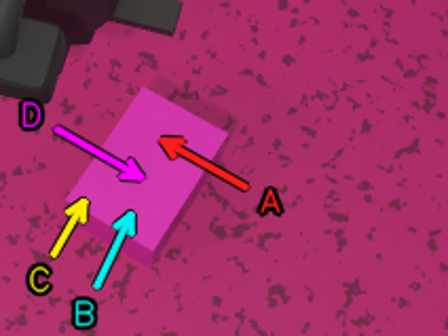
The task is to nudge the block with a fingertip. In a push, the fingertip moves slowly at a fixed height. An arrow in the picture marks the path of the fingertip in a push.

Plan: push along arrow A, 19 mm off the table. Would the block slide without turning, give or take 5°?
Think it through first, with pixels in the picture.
The push goes from (245, 187) to (163, 140).
In the picture, it goes mostly left.
The center of mass is at (146, 176). Projected to the push's height, it's at (147, 170).
The push's line passes above the center of mass.
Pushing left, above the center of mass, turns it counterclockwise.
Answer: No.
